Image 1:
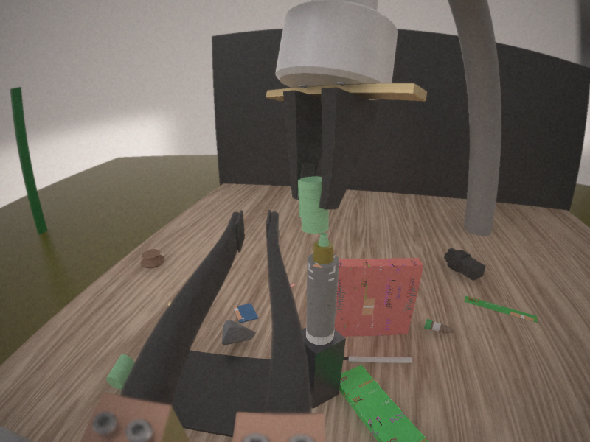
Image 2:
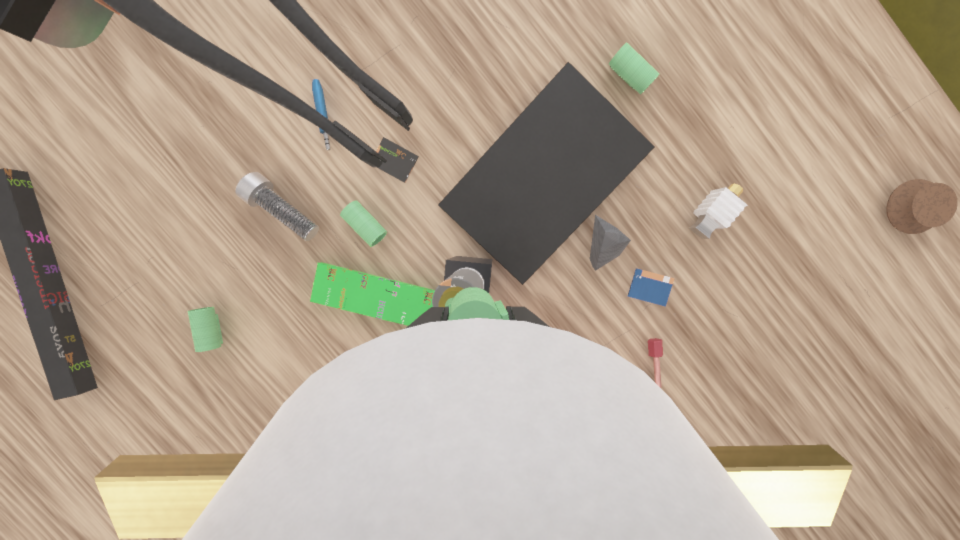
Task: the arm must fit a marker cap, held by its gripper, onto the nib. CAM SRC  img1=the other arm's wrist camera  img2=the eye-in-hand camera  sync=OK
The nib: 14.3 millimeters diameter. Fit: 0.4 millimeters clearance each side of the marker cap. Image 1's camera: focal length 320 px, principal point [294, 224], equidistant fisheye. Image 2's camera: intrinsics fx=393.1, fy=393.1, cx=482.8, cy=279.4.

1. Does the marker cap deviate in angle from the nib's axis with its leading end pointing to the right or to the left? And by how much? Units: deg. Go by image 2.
4.2 degrees left
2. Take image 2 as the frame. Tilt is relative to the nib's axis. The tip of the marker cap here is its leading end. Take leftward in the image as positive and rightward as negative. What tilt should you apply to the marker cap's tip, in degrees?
-4.2°
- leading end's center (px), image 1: [315, 228]
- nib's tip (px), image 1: [324, 234]
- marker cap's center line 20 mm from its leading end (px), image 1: [314, 200]
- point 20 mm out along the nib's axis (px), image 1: [324, 205]
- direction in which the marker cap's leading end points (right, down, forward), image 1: [0.05, 0.94, 0.34]
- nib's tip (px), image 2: [451, 308]
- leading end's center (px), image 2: [472, 309]
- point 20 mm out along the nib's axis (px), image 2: [445, 318]
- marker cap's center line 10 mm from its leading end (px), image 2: [473, 314]
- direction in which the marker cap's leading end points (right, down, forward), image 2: [-0.05, -0.11, 0.99]
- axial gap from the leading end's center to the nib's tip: 0.7 mm
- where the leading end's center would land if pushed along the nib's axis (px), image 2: [473, 308]
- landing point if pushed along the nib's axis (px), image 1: [315, 229]
